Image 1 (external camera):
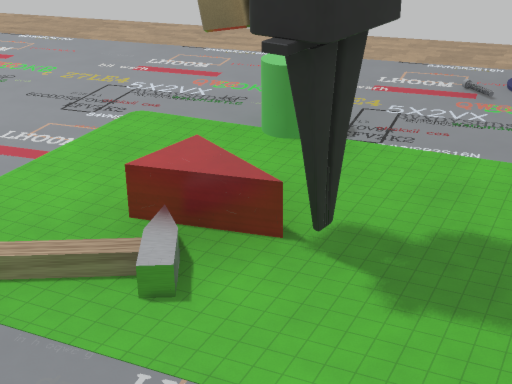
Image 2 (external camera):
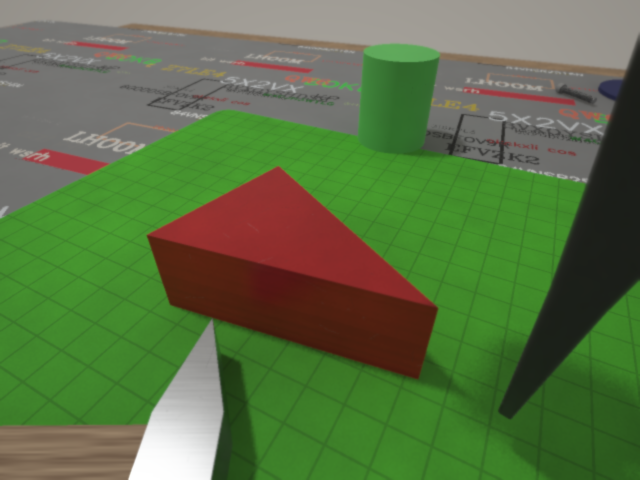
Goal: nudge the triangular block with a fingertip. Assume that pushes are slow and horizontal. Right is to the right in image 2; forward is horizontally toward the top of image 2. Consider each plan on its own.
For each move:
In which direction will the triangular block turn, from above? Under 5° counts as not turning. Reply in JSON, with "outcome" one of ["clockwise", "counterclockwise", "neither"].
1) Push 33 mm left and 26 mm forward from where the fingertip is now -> {"outcome": "neither"}
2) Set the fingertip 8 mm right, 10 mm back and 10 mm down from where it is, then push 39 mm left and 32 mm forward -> {"outcome": "neither"}
